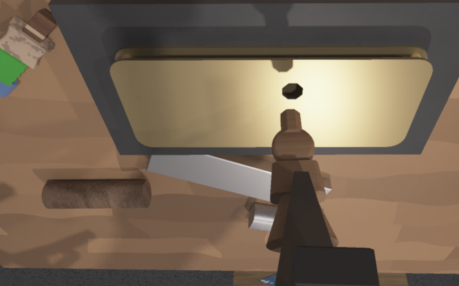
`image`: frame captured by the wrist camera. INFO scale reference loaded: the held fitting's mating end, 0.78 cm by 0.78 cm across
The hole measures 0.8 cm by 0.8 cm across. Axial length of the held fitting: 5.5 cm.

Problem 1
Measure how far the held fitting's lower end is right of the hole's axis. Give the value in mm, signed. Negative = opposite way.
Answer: -1.5
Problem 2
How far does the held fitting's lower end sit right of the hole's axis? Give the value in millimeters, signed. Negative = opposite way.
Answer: -1.5
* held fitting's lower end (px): (290, 115)
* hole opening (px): (292, 91)
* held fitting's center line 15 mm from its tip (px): (292, 144)
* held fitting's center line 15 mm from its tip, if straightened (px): (291, 144)
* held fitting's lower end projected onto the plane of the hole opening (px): (288, 90)
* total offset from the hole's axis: 1.6 mm
